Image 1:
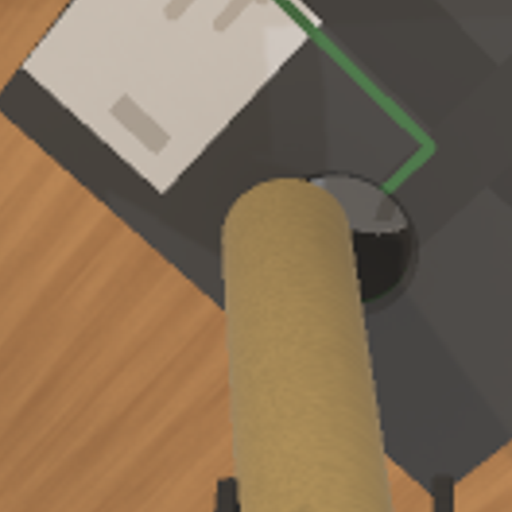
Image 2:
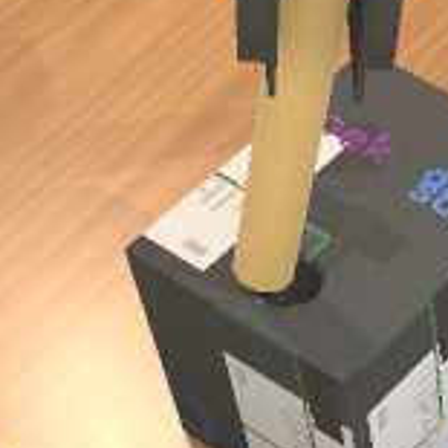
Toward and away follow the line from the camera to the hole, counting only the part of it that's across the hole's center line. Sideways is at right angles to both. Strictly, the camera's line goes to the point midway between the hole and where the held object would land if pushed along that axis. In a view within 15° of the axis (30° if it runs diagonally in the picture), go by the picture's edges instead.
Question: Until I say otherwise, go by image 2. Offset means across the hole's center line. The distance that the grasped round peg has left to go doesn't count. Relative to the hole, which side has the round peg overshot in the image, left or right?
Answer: Left
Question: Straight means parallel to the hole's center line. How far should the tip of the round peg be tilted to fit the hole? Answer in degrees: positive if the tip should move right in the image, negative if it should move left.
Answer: +15.2°
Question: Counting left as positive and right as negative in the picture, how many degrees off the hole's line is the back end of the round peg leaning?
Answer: -15.2°
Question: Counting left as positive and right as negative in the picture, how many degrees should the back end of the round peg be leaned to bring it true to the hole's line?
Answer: 15.2°
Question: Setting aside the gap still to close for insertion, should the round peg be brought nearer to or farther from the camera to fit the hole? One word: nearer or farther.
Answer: nearer
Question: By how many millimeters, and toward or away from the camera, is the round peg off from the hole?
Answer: 2 mm away from the camera.
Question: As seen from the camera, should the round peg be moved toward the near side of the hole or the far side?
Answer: near
